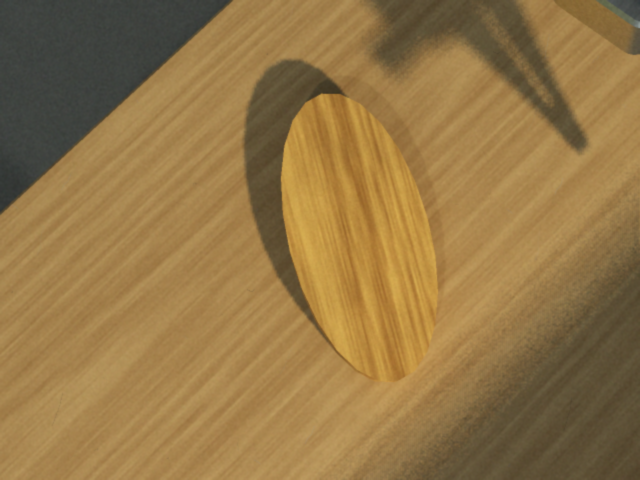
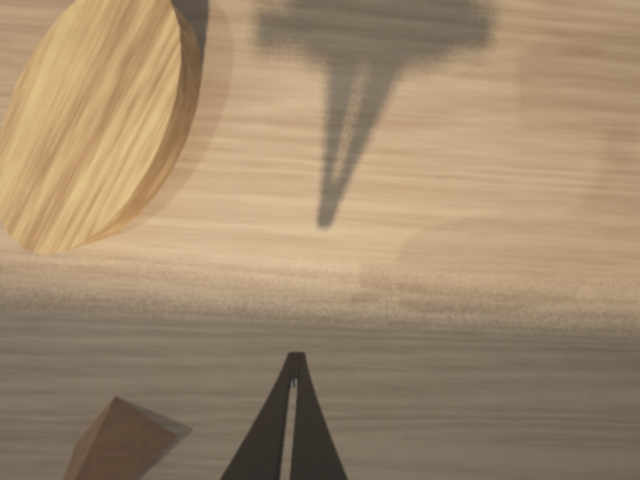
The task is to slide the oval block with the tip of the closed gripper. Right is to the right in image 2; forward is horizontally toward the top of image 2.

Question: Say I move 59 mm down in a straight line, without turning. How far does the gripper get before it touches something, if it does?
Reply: About 55 mm
